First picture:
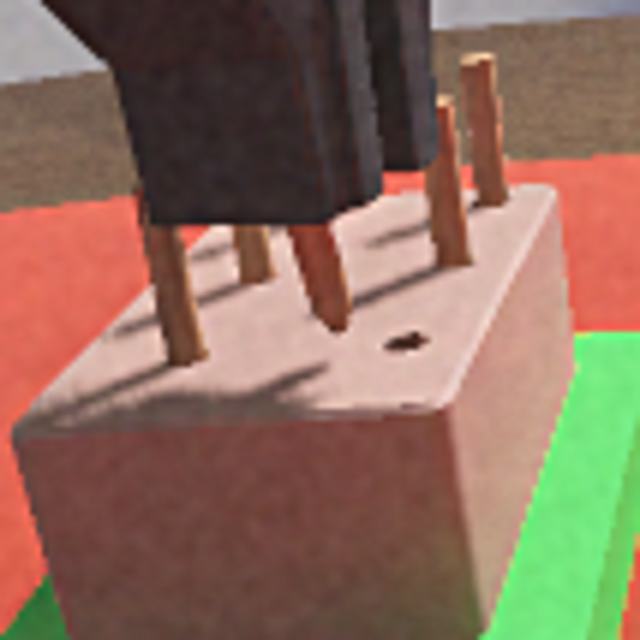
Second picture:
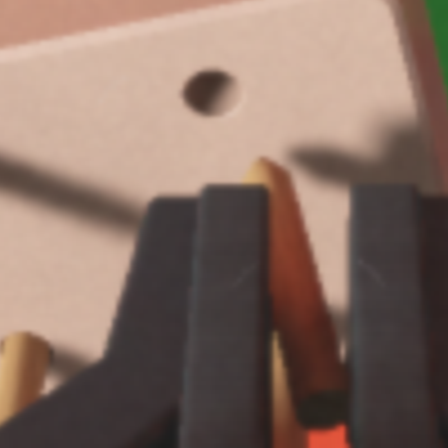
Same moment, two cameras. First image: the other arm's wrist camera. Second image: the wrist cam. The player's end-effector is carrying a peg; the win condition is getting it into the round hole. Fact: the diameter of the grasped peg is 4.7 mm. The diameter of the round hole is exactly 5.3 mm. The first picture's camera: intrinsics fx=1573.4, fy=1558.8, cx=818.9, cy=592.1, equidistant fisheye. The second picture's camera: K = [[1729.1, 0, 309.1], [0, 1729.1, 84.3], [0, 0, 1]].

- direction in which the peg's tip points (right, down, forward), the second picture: [-0.19, -0.59, 0.78]
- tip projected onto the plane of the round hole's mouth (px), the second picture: (262, 143)
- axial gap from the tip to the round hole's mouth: 3.1 mm
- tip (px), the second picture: (261, 164)
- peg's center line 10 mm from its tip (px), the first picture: (316, 252)
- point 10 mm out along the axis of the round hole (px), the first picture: (392, 259)
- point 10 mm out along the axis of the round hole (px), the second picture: (208, 164)
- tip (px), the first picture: (340, 330)
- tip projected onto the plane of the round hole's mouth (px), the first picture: (344, 355)
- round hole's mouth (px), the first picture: (404, 342)
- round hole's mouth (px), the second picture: (213, 94)

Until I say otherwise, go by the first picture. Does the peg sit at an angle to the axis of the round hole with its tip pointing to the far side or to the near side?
far side

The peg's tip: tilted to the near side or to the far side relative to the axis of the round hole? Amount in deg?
9 deg to the far side
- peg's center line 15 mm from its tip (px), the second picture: (291, 278)

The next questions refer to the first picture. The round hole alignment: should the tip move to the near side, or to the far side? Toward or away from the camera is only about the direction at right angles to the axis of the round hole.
far side

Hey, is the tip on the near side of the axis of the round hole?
yes

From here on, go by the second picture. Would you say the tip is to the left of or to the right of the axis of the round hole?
right

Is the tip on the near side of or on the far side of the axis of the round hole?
far side

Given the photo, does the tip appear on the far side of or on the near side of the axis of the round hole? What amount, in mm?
5.2 mm to the far side
